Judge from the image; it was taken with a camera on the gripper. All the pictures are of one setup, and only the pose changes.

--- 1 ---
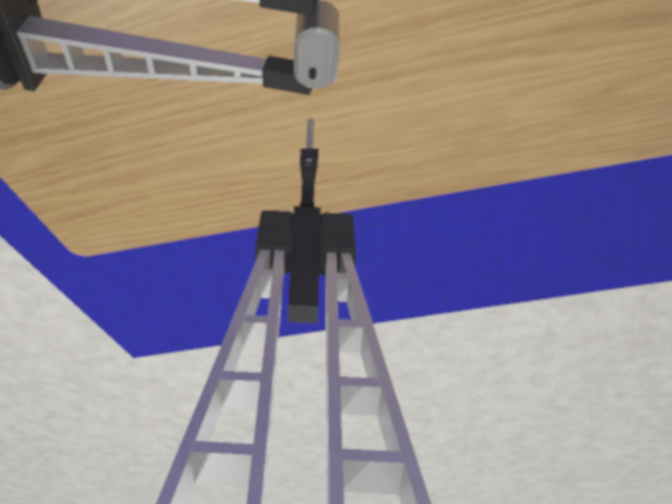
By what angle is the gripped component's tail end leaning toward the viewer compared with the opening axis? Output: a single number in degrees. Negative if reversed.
0

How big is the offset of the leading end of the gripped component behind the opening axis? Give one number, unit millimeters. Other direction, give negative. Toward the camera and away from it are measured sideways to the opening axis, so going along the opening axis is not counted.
0.0

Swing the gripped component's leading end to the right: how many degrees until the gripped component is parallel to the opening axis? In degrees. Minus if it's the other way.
0

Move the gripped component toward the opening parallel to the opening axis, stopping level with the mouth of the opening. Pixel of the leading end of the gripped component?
(312, 73)

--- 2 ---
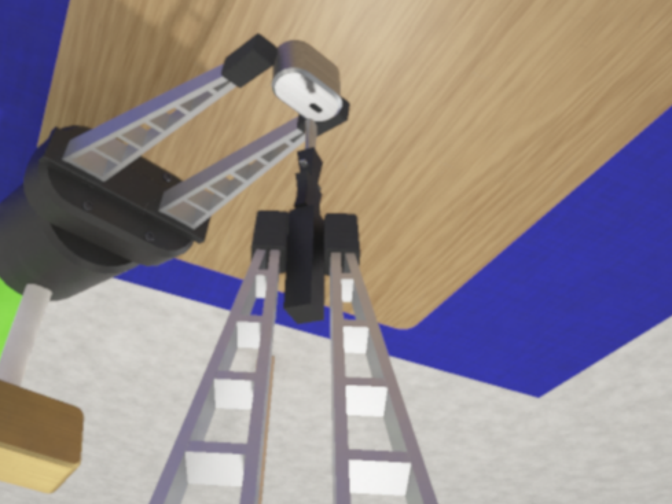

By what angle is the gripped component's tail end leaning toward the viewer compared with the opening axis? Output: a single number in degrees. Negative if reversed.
-3

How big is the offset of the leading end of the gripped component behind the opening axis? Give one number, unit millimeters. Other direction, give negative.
-2.9

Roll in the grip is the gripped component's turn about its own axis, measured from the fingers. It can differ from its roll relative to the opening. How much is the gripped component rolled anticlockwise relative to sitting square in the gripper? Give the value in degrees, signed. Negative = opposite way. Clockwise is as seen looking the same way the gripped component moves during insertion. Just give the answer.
24

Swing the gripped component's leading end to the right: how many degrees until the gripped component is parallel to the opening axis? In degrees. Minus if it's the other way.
-2

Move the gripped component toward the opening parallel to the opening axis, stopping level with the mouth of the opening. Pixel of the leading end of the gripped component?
(311, 101)

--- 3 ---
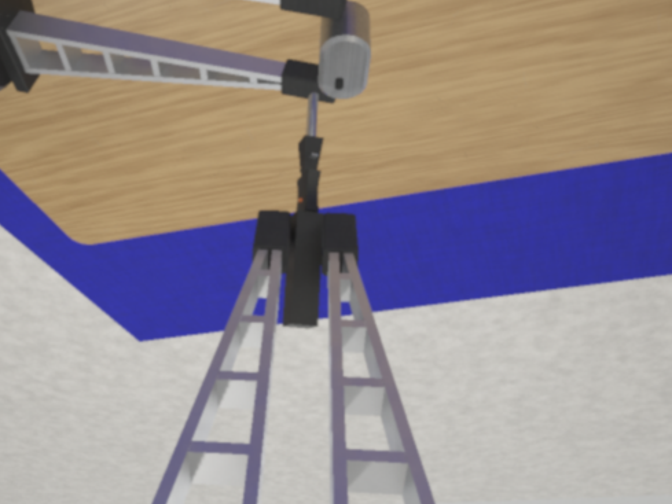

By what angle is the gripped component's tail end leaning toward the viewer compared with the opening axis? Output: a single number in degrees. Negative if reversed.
-18

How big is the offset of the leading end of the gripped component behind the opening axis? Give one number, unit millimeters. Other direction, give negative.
0.0

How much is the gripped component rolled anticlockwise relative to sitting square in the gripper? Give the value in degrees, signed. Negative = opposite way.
-15

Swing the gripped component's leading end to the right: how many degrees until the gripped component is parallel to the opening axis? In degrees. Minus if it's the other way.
-1

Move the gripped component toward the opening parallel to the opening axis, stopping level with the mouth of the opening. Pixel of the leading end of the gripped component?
(313, 83)

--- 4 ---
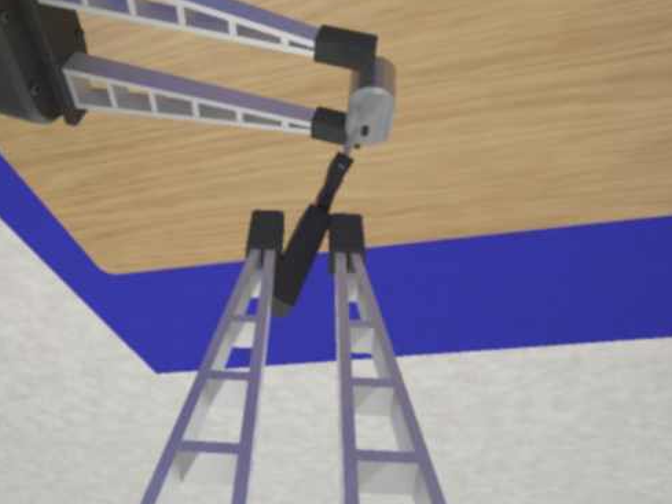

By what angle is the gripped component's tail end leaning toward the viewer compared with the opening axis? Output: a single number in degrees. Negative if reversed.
1

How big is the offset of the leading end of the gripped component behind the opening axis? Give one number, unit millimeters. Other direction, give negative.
-4.9

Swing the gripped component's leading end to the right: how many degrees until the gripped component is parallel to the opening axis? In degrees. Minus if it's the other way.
-15

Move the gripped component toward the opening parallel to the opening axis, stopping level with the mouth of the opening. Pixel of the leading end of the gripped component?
(356, 120)

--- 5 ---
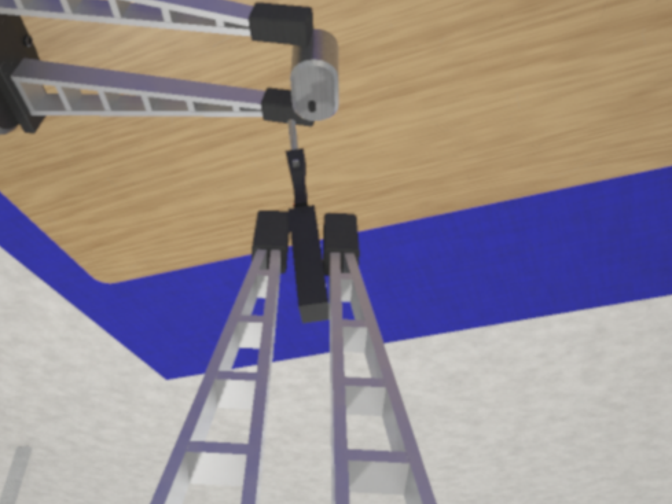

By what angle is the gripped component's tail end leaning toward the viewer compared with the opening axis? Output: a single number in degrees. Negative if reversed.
1

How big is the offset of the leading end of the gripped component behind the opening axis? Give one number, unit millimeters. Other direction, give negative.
3.4

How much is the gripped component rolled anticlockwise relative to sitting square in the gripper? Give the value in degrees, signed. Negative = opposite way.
8

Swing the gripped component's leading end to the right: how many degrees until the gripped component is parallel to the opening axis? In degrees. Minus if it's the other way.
8

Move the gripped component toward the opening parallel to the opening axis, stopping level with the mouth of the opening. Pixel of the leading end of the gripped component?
(292, 112)

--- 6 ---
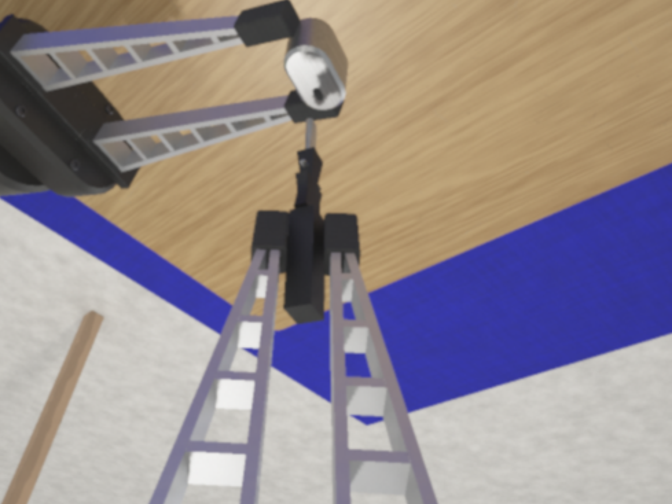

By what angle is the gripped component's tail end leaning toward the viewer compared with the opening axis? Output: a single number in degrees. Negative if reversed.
-3

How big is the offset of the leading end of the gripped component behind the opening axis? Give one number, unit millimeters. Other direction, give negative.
6.5

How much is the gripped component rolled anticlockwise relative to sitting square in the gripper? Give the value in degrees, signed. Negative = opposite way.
23

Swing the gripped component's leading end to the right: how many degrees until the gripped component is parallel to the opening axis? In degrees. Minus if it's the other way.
4

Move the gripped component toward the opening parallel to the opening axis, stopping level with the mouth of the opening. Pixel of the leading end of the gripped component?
(313, 108)

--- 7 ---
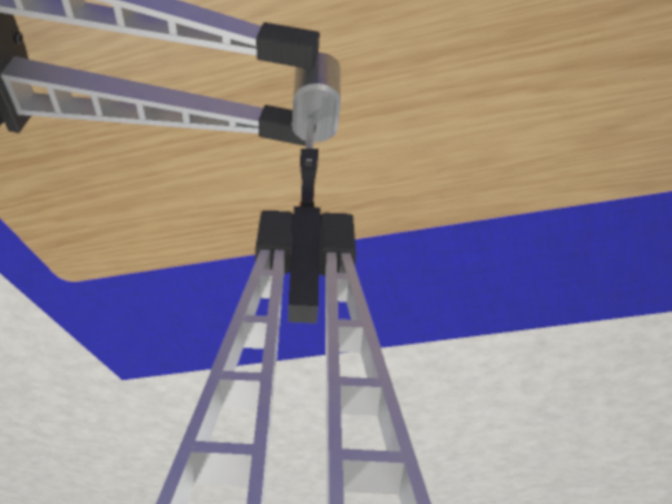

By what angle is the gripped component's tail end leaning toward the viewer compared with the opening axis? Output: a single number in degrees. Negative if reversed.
0

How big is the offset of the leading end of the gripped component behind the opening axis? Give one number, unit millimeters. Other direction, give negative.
-3.6

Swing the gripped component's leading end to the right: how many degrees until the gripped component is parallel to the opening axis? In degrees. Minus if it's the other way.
0

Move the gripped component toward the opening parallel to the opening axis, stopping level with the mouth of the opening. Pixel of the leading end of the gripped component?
(310, 120)
